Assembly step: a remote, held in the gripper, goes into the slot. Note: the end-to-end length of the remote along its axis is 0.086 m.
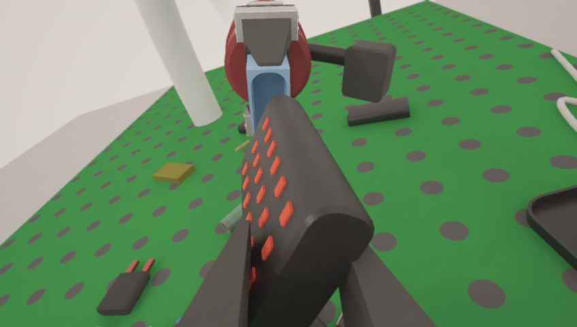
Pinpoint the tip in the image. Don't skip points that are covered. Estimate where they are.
[270, 138]
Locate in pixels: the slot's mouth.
[270, 114]
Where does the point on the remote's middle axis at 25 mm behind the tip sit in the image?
[276, 162]
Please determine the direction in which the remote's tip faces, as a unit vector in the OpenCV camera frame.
[-0.15, -0.46, 0.87]
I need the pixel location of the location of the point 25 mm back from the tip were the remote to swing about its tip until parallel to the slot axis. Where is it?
[272, 170]
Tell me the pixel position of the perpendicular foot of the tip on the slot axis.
[271, 135]
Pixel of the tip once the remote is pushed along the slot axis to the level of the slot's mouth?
[269, 117]
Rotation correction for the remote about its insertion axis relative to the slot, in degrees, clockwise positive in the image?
-27
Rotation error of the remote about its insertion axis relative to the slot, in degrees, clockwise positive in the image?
+27
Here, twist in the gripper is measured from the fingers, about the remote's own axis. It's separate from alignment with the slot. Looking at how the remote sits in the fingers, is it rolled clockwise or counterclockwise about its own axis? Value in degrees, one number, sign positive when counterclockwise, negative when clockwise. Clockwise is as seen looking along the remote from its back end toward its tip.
-24
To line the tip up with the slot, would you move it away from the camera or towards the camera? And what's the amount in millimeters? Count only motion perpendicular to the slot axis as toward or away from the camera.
1.9 mm towards
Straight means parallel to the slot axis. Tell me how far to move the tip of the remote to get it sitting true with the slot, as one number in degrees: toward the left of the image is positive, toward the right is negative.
-4°
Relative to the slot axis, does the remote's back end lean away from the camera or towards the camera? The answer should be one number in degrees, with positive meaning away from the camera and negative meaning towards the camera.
-8
